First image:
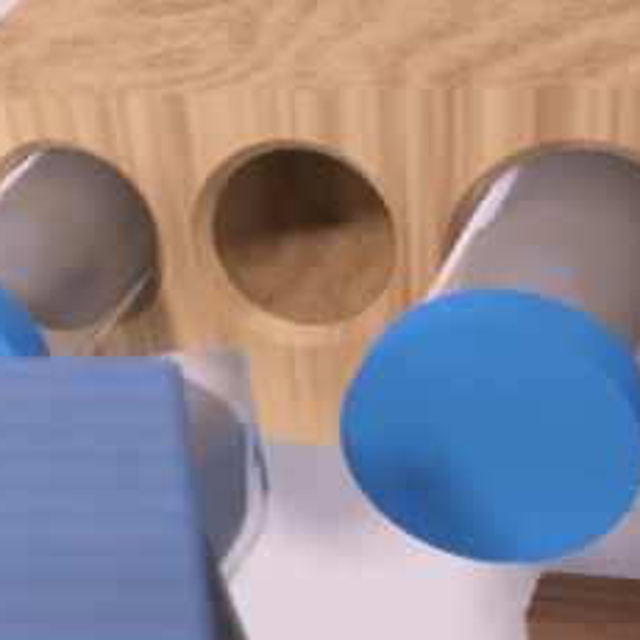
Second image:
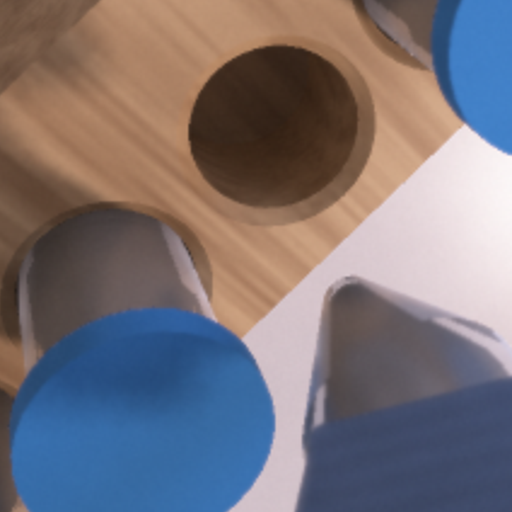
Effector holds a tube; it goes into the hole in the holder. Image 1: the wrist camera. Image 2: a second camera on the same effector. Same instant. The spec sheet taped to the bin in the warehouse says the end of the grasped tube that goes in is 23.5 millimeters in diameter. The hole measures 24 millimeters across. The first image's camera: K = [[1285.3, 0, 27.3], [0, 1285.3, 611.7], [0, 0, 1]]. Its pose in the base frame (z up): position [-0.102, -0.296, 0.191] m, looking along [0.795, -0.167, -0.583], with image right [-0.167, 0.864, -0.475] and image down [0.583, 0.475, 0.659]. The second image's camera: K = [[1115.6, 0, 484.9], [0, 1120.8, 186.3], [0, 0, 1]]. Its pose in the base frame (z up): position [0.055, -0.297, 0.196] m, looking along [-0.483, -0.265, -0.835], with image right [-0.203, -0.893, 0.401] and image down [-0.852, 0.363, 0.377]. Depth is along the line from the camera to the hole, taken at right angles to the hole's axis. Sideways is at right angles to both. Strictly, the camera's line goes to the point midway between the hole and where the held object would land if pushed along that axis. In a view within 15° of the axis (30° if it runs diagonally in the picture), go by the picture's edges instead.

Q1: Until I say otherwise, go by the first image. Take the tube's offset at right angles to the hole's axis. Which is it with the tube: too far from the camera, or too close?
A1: Too close to the camera, 7.4 mm.
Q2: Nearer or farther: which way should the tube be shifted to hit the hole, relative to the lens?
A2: Farther
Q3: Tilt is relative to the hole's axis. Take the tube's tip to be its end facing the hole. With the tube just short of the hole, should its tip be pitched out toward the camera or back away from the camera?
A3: Out toward the camera
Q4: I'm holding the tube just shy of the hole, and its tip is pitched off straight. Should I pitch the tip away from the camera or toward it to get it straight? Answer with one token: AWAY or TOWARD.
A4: TOWARD
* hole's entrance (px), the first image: (295, 249)
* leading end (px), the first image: (225, 371)
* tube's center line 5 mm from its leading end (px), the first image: (208, 394)
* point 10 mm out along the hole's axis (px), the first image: (266, 290)
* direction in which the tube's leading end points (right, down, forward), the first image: [0.44, -0.59, 0.68]
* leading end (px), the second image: (347, 297)
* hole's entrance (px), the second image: (279, 133)
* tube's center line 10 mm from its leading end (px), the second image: (377, 349)
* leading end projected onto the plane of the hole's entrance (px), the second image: (274, 184)
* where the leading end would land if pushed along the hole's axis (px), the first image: (337, 212)
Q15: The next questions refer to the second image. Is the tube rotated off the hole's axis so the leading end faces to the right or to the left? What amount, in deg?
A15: 1 deg left
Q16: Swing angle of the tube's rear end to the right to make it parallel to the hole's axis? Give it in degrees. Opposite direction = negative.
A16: -1
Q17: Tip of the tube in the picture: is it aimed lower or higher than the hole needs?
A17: higher
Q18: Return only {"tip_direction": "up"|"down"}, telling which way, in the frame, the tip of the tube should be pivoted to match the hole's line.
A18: {"tip_direction": "down"}
